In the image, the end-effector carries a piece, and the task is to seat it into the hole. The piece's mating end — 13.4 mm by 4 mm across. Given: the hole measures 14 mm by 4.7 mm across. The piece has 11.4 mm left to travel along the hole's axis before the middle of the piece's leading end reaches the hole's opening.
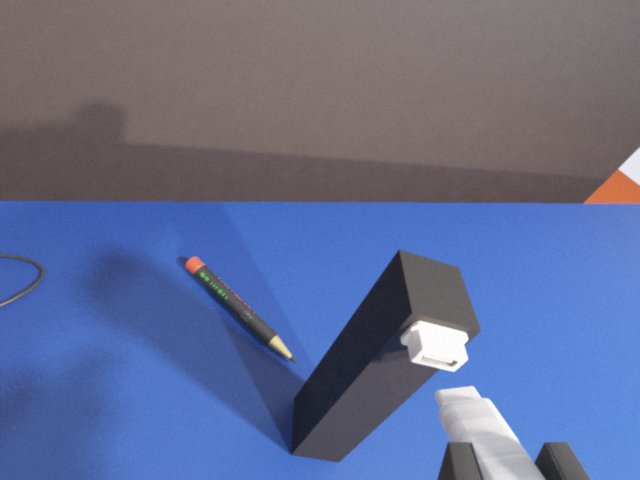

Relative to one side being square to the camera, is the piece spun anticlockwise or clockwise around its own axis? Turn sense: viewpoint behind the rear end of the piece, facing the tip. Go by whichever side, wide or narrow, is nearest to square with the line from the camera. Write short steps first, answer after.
Across its tip, its midline runs from (434, 394) to (473, 390)
Square to the camera, that would run from (436, 402) to (472, 382)
So it's rolled about 30° clockwise
Answer: Clockwise
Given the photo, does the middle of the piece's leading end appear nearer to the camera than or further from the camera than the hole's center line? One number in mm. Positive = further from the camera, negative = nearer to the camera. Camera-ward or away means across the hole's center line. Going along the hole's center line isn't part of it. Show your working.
Tip at (454, 392), hole at (439, 360)
Gap along the axis ≈ 11.4 mm
Pushed straight in, it lands at (446, 361)
Its miss has a component of 2.1 px further from the camera
Scale that way ≈ 1.56 px/mm
Offset = 2.1 / 1.56 = 1.3 mm
Answer: 1.3
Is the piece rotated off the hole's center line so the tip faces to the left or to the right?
Left
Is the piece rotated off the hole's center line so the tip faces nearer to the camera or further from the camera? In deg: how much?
17° further
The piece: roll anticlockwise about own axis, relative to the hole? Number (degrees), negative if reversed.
21
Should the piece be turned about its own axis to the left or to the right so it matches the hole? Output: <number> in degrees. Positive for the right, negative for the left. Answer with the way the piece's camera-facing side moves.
21
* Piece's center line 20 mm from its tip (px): (484, 443)
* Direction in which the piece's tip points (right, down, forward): [-0.13, -0.37, 0.92]
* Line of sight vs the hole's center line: 59°
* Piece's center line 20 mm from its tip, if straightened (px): (471, 458)
